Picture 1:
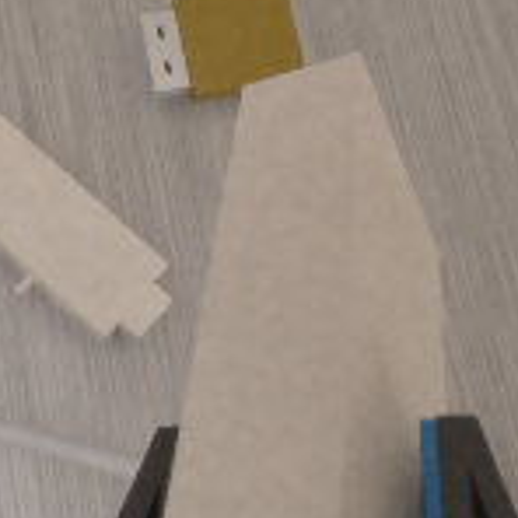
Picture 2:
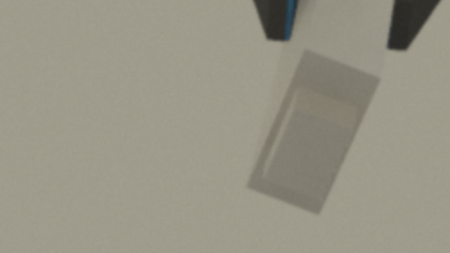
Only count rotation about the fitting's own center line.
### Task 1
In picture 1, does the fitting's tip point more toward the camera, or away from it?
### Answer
away
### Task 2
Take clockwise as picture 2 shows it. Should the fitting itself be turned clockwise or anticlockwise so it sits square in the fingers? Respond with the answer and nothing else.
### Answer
anticlockwise
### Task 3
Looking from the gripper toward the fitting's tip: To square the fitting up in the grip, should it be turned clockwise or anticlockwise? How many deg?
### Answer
17° clockwise
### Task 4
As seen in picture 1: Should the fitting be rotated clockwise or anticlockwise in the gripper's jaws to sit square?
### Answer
clockwise
